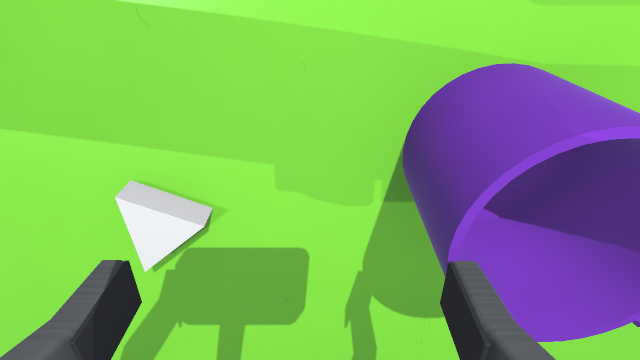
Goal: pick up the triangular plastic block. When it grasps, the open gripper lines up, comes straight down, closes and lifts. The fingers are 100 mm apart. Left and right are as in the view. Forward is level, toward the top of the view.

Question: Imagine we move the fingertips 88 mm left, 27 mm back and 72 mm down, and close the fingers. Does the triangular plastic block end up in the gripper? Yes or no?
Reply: Yes

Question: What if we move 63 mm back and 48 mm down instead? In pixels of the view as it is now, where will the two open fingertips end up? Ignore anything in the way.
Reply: [204, 304] and [398, 305]

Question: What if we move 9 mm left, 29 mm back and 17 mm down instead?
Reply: [148, 305] and [396, 306]
